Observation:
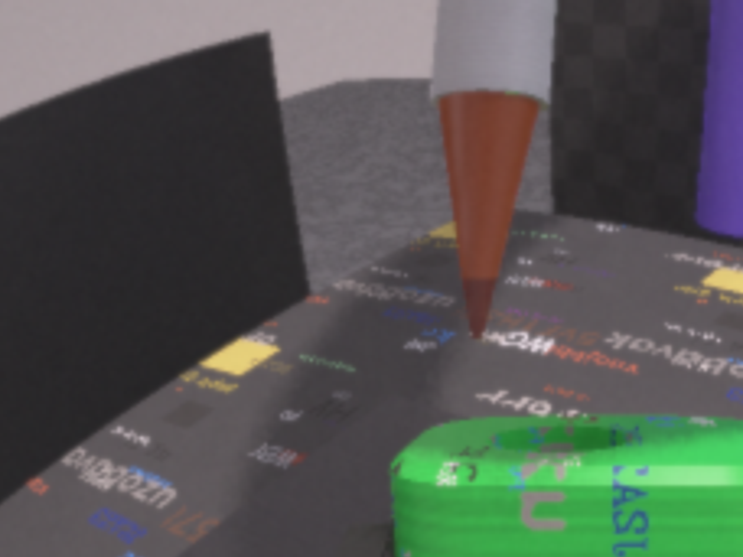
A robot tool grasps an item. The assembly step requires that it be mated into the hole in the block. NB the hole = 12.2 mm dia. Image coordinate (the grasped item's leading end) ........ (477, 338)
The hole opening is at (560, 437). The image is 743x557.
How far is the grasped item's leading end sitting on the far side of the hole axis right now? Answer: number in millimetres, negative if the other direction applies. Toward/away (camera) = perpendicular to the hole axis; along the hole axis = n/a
-7.7
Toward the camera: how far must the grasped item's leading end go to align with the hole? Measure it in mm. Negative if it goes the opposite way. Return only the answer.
-7.7
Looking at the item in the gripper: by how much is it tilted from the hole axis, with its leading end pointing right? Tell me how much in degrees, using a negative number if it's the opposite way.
-3
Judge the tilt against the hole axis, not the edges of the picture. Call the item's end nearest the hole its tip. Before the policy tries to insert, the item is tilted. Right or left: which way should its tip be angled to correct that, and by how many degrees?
Right, 3 degrees
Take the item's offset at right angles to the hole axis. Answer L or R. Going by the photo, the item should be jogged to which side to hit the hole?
R
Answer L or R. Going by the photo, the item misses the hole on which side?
L
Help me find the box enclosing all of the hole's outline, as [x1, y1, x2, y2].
[486, 425, 633, 452]
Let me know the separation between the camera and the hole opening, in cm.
6.9 cm
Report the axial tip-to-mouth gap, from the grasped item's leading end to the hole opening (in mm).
8.9
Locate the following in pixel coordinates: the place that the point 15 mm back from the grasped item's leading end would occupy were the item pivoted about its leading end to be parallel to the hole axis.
(474, 133)
